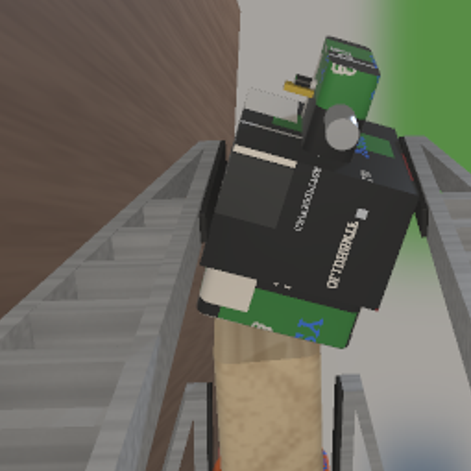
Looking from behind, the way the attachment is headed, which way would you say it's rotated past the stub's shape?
Clockwise.
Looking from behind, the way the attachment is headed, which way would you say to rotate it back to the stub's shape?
Counterclockwise.
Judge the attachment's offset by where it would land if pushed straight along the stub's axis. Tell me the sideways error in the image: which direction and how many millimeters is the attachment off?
Right, 2 mm
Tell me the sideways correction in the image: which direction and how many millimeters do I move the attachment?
Left, 2 mm
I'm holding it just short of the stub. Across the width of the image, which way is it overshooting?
To the right.
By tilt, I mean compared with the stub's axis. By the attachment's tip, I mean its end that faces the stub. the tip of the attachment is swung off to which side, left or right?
left
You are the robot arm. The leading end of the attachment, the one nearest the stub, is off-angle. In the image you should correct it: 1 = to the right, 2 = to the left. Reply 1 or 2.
1
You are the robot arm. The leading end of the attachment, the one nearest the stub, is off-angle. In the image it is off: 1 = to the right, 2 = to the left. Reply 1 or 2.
2
